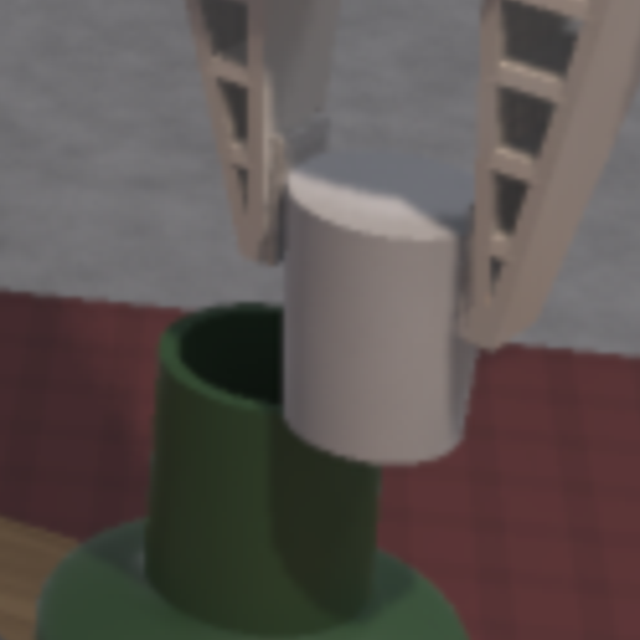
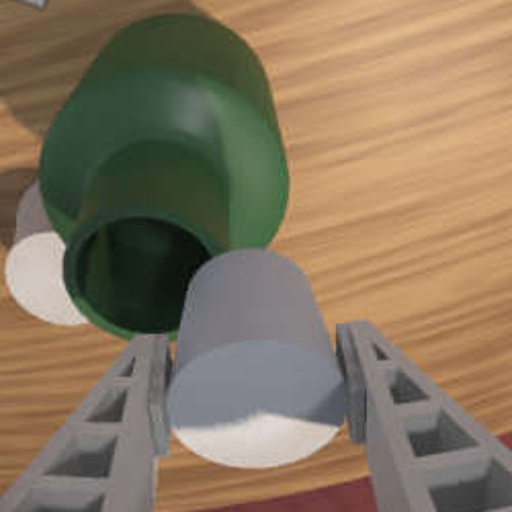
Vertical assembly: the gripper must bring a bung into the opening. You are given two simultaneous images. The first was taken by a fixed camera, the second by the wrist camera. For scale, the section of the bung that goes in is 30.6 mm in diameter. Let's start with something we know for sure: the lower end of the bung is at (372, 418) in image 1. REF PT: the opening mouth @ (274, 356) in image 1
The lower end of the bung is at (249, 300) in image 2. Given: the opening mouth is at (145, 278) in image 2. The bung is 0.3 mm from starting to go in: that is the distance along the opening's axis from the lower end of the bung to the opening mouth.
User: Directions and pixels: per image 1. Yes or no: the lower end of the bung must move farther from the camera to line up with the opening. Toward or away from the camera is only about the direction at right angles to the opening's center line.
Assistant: Yes

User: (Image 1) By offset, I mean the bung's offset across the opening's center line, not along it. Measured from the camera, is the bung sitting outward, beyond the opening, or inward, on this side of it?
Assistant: Inward

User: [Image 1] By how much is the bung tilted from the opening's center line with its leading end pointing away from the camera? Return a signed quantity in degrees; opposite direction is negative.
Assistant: -0.7
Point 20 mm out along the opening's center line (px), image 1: (283, 243)
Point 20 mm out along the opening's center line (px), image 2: (136, 329)
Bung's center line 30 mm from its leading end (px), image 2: (255, 382)
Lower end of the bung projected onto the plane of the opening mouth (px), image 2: (249, 299)
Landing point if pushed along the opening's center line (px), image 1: (372, 420)

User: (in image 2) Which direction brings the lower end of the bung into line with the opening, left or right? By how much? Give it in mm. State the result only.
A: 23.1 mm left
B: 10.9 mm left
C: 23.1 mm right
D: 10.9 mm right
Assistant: A

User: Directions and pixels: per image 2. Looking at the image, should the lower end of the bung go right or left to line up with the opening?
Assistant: Left
